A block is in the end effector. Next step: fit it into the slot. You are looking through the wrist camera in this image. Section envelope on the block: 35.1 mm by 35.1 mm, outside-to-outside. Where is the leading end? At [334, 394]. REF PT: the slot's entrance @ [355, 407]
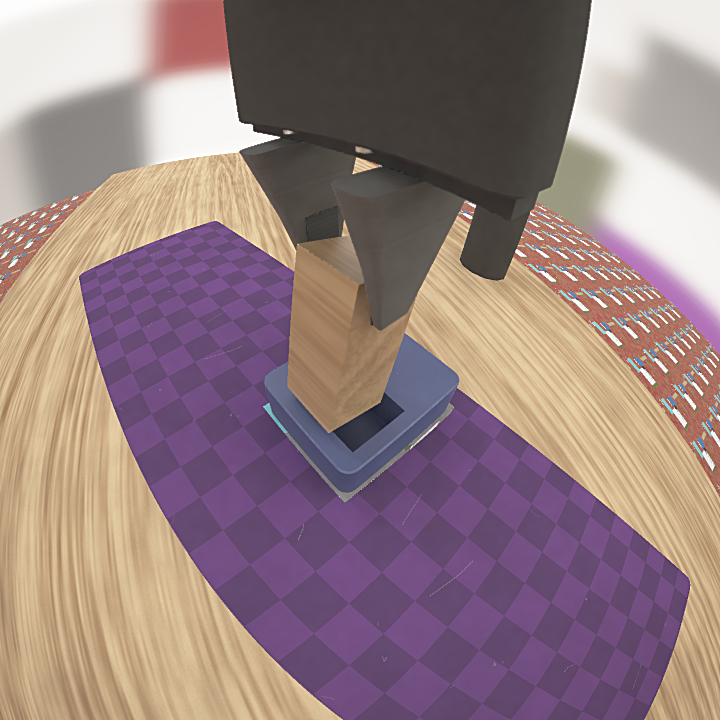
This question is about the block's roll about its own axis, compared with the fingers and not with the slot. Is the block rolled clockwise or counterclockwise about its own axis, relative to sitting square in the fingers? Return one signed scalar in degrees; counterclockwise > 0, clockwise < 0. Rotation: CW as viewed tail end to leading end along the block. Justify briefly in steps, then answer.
Across its leading end, its midline runs from [314, 374] to [355, 417]
Square in the fingers, that would run from [314, 374] to [356, 417]
So it's rolled about 0°
So: 0
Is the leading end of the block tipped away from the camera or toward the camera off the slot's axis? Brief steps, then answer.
If it were straight, the block would be seen about 35° from end-on
It's seen about 42° from end-on
Its tail end leans 42 - 35 = 7° away from the camera, so its leading end points toward the camera
So: toward
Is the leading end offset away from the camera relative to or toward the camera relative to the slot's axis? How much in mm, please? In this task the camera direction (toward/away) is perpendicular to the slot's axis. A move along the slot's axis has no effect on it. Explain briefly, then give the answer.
Leading end at [334, 394], slot at [355, 407]
Gap along the axis ≈ 3.4 mm
Pushed straight in, it lands at [333, 398]
Its miss has a component of 7.6 px away from the camera
Scale that way ≈ 1.58 px/mm
Offset = 7.6 / 1.58 = 4.8 mm
So: 4.8 mm away
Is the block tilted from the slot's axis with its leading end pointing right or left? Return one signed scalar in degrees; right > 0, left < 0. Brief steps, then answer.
Leading end at [334, 394]
50 mm back along its center line: [349, 316]
If it were straight, that would be at [334, 324]
The difference has a component of 14.2 px right
At about 2.42 px/mm, that's 14.2 / 2.42 = 5.9 mm
Its tail end leans asin(5.9 / 50) = 7° that way, so its leading end points left
So: -7
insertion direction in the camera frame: [-0.06, 0.65, 0.76]
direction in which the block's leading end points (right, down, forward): [-0.18, 0.73, 0.66]
